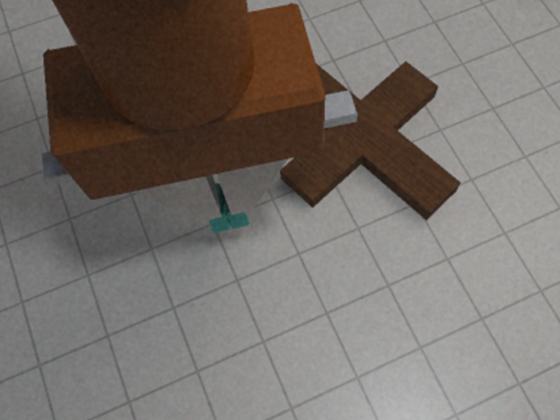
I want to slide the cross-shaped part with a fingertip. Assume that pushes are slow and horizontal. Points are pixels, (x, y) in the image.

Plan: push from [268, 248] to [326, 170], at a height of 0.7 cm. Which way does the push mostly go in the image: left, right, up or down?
up

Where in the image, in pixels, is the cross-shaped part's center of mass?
[360, 131]

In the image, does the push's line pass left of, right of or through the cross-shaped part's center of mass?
Through it

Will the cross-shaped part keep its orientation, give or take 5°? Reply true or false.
true
